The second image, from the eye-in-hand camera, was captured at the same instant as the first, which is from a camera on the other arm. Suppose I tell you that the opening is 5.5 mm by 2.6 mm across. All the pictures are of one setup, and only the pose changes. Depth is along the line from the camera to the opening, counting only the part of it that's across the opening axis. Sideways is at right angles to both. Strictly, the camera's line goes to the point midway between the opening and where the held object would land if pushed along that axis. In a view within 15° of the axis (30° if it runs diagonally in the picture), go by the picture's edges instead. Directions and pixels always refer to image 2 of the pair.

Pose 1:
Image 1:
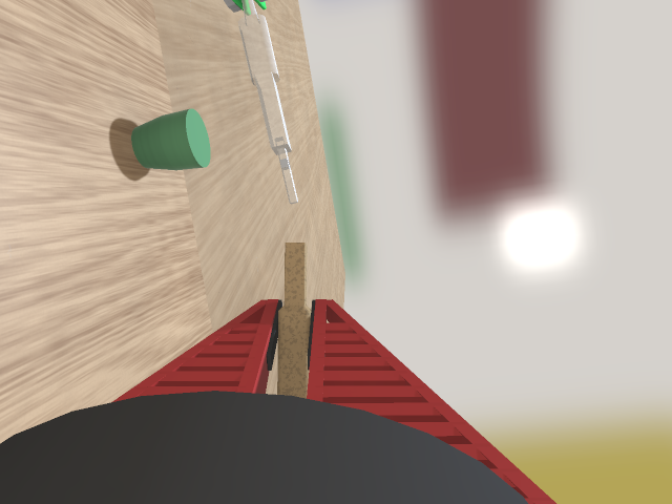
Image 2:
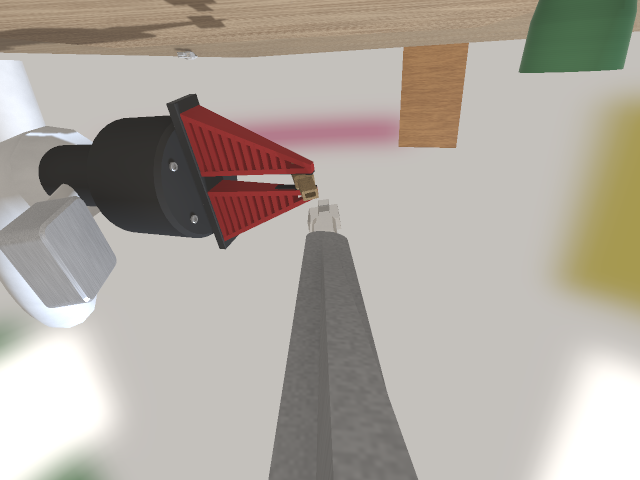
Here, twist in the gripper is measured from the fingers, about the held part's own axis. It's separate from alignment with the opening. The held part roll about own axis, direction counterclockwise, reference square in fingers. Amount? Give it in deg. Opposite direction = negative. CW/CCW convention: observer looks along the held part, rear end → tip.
+14

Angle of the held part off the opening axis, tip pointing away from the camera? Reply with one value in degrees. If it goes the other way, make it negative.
+15

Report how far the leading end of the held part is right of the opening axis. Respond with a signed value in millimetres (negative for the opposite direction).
+4.5
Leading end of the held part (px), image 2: (323, 201)
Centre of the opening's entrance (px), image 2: (310, 194)
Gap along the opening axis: 12.5 mm

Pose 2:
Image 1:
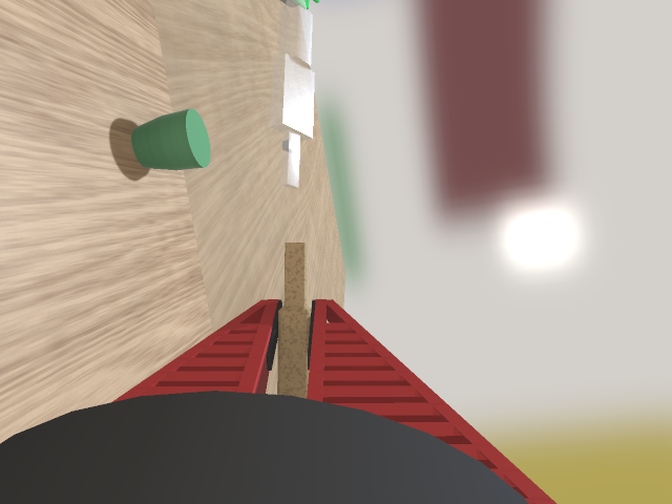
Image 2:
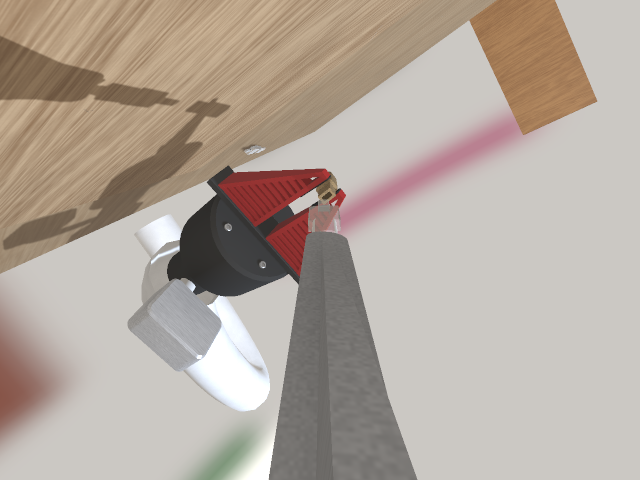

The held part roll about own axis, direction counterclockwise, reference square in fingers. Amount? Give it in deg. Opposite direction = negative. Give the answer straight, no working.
+8

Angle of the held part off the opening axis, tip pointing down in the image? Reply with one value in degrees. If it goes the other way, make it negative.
-1

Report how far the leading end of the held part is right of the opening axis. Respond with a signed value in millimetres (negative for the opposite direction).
-1.6
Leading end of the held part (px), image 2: (323, 201)
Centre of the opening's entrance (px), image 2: (326, 196)
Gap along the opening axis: 16.0 mm
